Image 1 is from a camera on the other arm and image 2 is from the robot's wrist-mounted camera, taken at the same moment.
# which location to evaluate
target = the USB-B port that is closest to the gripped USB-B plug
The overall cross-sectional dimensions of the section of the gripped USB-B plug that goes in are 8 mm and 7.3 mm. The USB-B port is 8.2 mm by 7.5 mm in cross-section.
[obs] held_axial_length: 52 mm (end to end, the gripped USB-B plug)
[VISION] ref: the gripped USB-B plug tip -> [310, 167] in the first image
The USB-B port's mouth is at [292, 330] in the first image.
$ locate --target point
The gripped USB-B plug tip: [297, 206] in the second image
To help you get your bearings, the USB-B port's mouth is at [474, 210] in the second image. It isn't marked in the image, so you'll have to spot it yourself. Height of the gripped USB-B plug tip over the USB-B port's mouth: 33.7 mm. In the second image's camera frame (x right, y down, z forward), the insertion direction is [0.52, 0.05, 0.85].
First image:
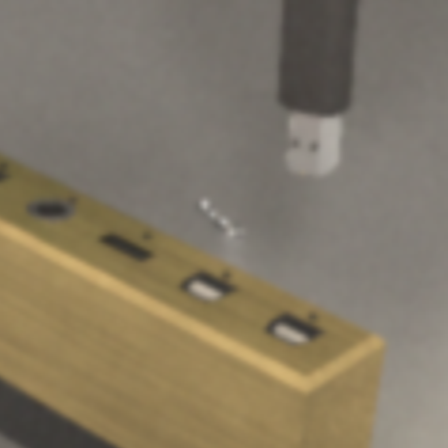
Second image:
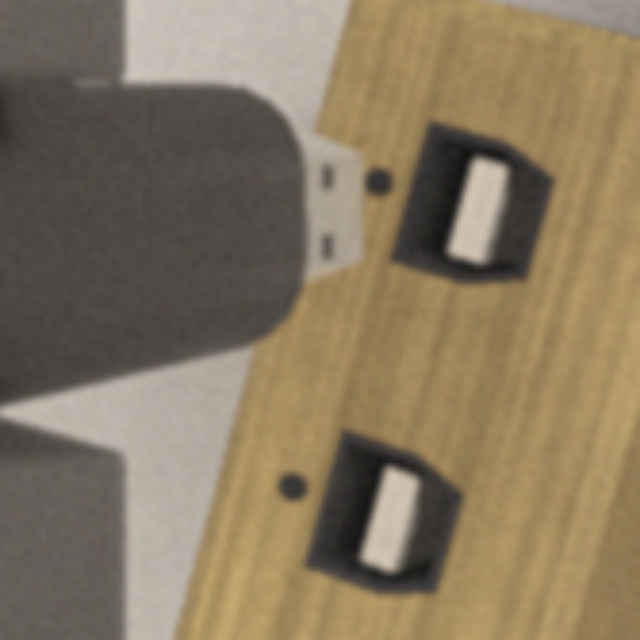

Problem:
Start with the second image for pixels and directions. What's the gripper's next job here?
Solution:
Swing the gripped USB-B plug's rear end 4 degrees up in the image, pivoting on its tip. Turn it 15 degrees clockwise, as seen from its rear end. Shift the gripped USB-B plug 1 mm farther from the camera. Then push it straight in.
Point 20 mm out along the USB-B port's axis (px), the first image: [304, 234]
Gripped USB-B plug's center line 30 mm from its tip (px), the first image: [319, 9]
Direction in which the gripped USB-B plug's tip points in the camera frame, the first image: [-0.05, 0.94, 0.33]
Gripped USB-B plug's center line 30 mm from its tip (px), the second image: [56, 235]
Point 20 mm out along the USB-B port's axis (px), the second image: [369, 203]
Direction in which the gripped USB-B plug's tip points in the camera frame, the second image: [0.51, -0.01, 0.86]
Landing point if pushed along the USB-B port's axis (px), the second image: [486, 216]
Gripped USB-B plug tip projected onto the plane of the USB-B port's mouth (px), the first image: [288, 331]
